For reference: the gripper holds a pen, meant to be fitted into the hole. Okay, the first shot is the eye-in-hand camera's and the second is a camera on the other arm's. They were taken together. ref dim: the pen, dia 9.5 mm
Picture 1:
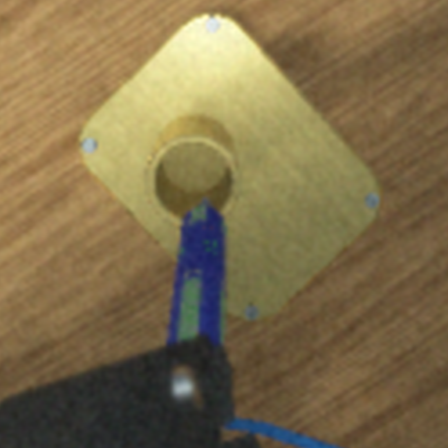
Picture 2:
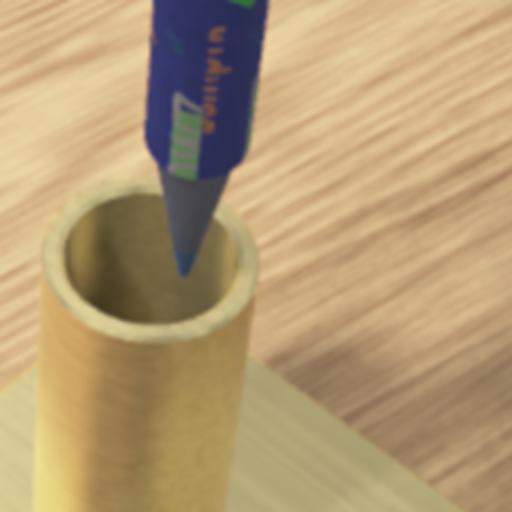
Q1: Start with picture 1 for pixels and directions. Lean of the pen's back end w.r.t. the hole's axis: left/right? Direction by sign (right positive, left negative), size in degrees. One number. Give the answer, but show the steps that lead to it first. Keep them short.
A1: Leading end at (206, 199)
50 mm back along its center line: (200, 272)
If it were straight, that would be at (206, 240)
The difference has a component of 6.7 px left
At about 5.31 px/mm, that's 6.7 / 5.31 = 1.3 mm
Its back end leans asin(1.3 / 50) = 1° that way, so its leading end points right
Answer: -1
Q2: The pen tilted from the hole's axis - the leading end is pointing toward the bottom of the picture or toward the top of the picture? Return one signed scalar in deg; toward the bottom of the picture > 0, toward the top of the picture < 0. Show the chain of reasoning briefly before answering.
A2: Leading end at (206, 199)
50 mm back along its center line: (200, 272)
If it were straight, that would be at (206, 240)
The difference has a component of 32.2 px toward the bottom of the picture
At about 5.25 px/mm, that's 32.2 / 5.25 = 6.1 mm
Its back end leans asin(6.1 / 50) = 7° that way, so its leading end points toward the top of the picture
Answer: -7
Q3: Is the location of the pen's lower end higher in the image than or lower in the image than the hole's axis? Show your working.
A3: Leading end at (206, 199), hole at (193, 182)
Gap along the axis ≈ 1.3 mm
Pushed straight in, it lands at (206, 199)
Its miss has a component of 16.5 px toward the bottom of the picture
Scale that way ≈ 4.46 px/mm
Offset = 16.5 / 4.46 = 3.7 mm
Answer: Lower
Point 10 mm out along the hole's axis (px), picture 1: (193, 189)
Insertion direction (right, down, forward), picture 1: [-0.09, -0.28, 0.96]
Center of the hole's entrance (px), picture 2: (150, 253)
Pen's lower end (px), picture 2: (184, 273)
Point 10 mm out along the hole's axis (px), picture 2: (156, 183)
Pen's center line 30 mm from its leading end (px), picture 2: (203, 75)
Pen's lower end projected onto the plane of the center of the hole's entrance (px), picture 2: (183, 282)
